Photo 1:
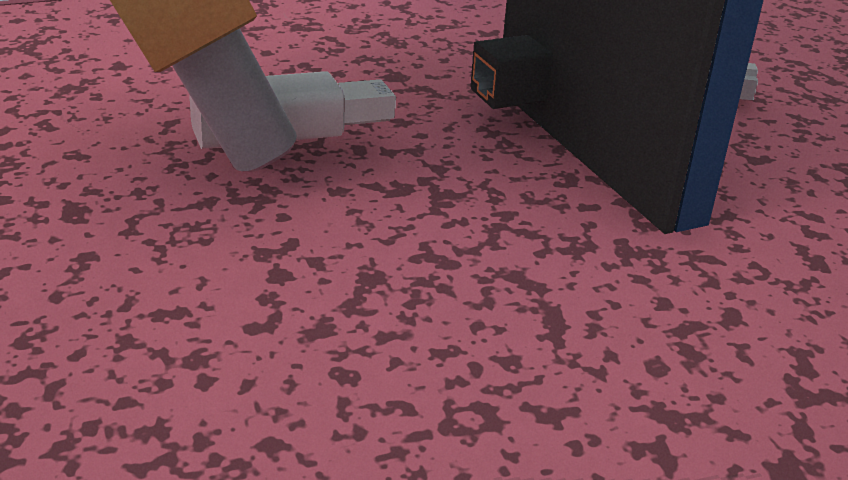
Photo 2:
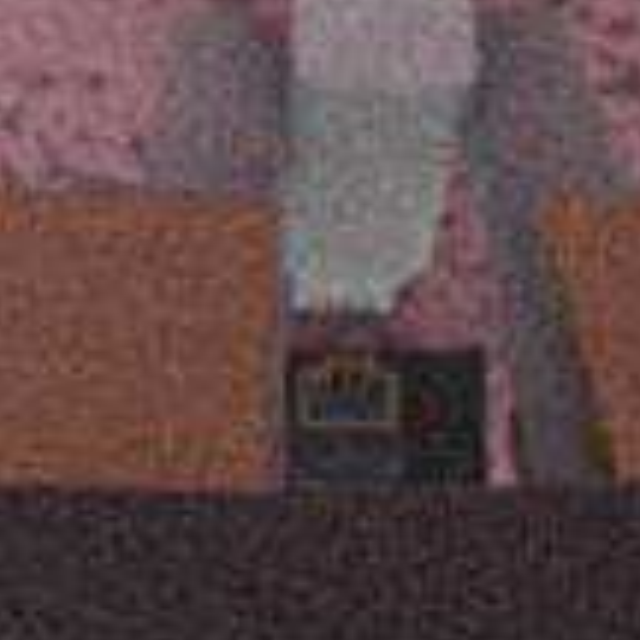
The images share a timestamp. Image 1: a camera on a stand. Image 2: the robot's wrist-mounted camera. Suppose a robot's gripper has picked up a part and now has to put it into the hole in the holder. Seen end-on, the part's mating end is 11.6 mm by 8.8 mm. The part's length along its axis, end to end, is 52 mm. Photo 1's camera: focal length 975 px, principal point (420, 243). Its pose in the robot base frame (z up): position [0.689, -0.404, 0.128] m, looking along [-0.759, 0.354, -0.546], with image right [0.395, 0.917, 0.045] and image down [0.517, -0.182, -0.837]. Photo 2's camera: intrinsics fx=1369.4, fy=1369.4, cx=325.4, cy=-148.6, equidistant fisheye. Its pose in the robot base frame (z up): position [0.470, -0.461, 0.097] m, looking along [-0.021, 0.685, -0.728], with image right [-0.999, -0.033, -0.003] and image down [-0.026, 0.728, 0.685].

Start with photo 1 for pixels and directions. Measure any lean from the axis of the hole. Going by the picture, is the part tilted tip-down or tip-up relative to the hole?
tip-down

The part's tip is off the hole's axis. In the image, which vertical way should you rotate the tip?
Up
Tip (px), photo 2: (340, 286)

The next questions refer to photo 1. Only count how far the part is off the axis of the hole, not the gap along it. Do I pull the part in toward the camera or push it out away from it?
Push it out away from the camera, 1.3 mm.

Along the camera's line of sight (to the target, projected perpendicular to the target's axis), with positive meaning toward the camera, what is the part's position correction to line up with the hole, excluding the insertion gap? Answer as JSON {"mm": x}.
{"mm": -1.3}
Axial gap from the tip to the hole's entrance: 30.2 mm
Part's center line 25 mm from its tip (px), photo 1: (299, 106)
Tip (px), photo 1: (388, 98)
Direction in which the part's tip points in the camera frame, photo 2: [-0.07, 0.70, 0.71]
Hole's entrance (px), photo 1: (484, 75)
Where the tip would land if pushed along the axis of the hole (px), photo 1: (487, 84)
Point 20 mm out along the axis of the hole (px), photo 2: (355, 336)
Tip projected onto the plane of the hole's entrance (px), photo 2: (331, 386)
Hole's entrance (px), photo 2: (348, 398)
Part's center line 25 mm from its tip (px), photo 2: (358, 183)

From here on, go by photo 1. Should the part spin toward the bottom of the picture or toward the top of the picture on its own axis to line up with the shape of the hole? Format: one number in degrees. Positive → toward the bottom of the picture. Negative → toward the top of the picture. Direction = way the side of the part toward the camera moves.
1

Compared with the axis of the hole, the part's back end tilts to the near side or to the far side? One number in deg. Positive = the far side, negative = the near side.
1

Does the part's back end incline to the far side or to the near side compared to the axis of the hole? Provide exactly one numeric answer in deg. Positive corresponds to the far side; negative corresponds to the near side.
1

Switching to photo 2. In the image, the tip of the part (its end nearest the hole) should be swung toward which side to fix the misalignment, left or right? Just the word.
right

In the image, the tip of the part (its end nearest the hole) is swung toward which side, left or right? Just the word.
left
